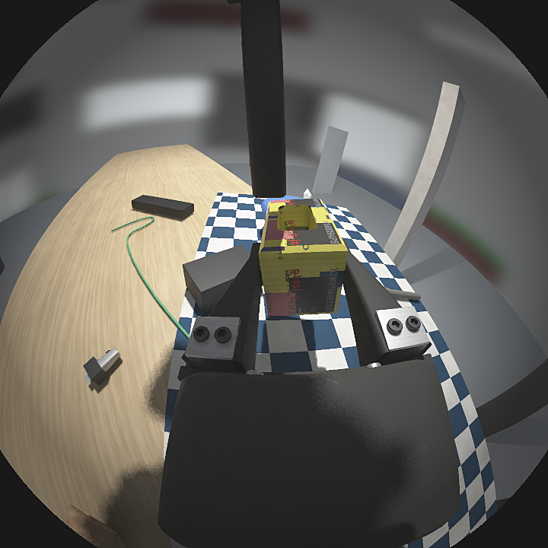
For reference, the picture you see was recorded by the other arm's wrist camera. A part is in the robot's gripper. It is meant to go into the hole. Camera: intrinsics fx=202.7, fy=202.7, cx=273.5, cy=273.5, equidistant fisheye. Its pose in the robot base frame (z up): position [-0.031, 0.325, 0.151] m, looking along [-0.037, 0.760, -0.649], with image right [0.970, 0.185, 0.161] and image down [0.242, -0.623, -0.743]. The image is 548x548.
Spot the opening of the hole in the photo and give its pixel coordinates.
[295, 215]
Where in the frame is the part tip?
[270, 187]
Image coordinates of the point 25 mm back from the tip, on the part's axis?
[268, 143]
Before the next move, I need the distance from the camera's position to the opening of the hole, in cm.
11.9 cm
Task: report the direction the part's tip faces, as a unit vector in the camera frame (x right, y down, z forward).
[0.04, 0.74, 0.68]
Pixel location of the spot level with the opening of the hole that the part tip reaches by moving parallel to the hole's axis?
[273, 216]
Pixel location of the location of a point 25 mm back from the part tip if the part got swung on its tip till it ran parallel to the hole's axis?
[266, 143]
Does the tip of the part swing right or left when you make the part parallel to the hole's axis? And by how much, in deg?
2.9° right
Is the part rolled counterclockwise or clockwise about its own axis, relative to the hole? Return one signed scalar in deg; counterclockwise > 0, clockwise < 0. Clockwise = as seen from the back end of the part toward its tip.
0.0
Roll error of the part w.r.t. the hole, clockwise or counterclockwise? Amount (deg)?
0.0°
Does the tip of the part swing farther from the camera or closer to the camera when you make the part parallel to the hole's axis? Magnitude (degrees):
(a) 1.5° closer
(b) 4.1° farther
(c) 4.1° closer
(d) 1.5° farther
c
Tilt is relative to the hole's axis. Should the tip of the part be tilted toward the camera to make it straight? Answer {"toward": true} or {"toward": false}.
{"toward": true}
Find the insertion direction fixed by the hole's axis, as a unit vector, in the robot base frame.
[0.25, 0.00, -0.97]
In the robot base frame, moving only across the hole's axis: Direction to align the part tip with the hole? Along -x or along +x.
+x
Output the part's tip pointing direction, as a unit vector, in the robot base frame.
[0.19, 0.06, -0.98]
